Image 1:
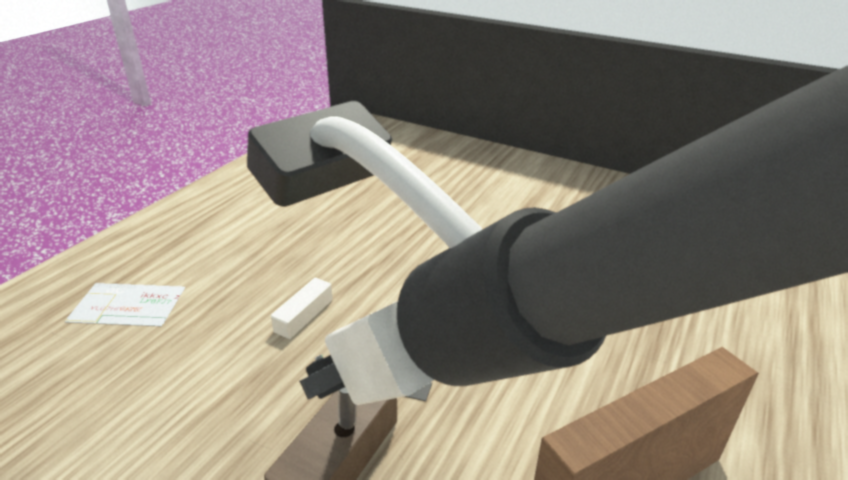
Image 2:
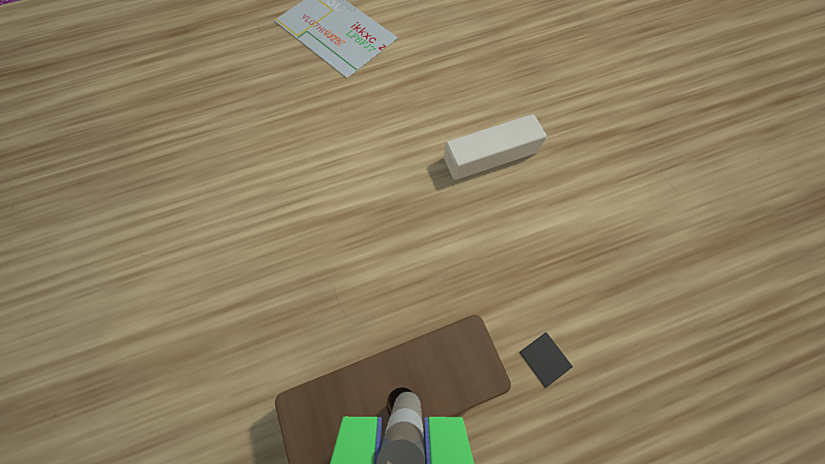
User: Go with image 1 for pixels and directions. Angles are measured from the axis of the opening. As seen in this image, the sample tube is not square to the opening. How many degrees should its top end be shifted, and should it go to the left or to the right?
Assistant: 3 degrees, to the left

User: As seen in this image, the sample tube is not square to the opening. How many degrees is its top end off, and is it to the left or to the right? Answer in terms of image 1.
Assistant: 3 degrees, to the right

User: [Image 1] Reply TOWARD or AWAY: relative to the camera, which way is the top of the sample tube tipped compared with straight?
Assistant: TOWARD

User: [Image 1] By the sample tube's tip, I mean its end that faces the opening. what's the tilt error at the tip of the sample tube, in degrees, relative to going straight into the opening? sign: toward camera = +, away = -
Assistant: -4°

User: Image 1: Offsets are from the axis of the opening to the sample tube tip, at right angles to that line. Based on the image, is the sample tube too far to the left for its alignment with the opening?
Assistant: No

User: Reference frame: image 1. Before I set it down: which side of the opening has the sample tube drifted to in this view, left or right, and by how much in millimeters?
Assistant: Right, 2 millimeters

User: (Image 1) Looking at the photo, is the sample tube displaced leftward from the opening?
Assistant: No

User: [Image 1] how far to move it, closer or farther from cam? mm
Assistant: closer, 1 mm

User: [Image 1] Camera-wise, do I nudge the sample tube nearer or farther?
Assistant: nearer
